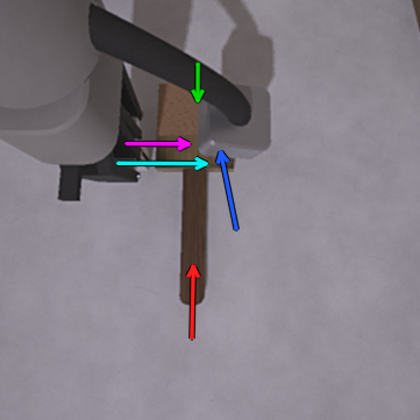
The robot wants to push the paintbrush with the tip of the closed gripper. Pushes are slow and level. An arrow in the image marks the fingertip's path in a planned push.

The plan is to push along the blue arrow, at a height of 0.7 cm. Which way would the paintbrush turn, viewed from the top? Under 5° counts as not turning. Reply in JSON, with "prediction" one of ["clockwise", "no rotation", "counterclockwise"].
{"prediction": "counterclockwise"}

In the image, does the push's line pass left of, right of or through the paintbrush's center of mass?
Right of it

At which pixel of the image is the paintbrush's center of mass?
(195, 162)

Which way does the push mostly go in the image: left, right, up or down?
up

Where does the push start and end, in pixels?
From (236, 228) to (220, 152)
